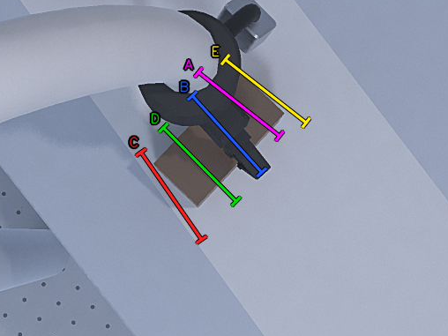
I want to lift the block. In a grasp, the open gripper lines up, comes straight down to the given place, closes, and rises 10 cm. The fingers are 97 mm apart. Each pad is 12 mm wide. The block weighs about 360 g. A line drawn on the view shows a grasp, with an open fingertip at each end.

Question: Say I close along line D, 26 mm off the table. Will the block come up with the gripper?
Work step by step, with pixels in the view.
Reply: Open fingertips: [163, 127] and [236, 201]
Way in: clear.
The fingers overlap it by 40 mm from their tips.
Width at the pads: 53 mm
Once gripped, the pads press on it head-on.
Weight: about 360 g
Center of mass: [218, 142], 26 mm horizontally from the middle of where it's gripped
The pads can hold that.
Answer: Yes
